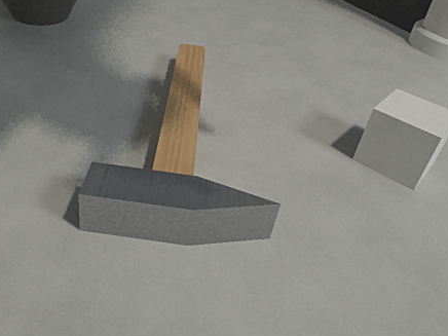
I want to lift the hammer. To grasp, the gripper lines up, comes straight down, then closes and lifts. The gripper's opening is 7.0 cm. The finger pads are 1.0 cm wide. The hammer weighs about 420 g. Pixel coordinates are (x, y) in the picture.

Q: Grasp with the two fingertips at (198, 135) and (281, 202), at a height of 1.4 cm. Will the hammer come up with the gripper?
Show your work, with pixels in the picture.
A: Way in: a finger hits the hammer at (192, 131).
Answer: No
